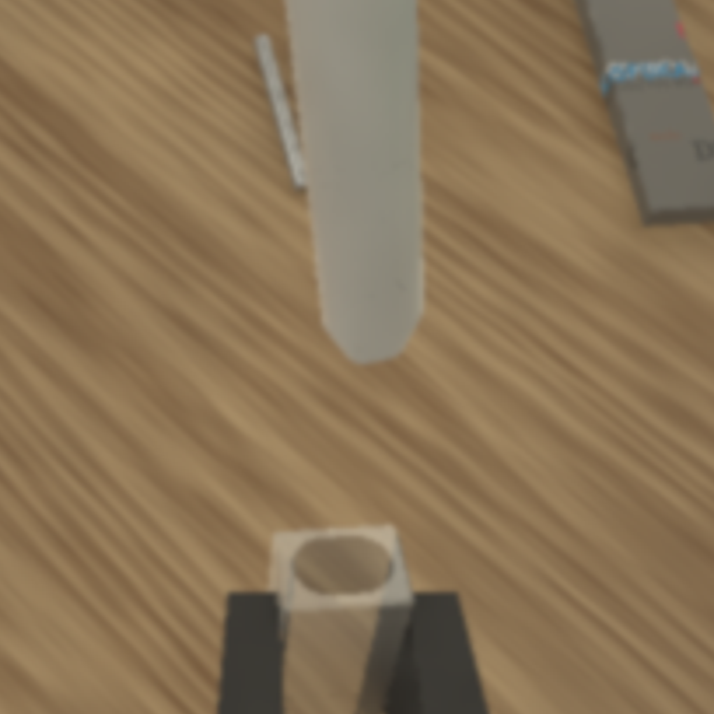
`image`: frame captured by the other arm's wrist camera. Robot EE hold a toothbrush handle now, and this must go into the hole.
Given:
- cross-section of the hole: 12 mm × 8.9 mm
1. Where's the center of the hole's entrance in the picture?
x=342, y=565
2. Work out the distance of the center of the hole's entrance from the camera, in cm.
12.9 cm
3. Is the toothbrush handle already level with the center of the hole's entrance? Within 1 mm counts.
No
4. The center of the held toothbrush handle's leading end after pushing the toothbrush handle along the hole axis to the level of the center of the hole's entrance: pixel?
x=339, y=557
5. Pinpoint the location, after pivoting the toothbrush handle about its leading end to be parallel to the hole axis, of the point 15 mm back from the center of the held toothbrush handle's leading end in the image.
x=400, y=201
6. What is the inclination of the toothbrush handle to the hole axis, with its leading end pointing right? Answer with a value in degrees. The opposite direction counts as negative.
11
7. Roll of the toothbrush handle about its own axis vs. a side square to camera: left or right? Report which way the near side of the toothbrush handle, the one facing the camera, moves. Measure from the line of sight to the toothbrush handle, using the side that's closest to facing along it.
Right
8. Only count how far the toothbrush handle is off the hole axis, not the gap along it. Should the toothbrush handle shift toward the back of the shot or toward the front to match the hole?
Toward the front
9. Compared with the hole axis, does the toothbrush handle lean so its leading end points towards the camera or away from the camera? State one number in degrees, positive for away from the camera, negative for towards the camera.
3
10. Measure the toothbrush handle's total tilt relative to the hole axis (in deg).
11
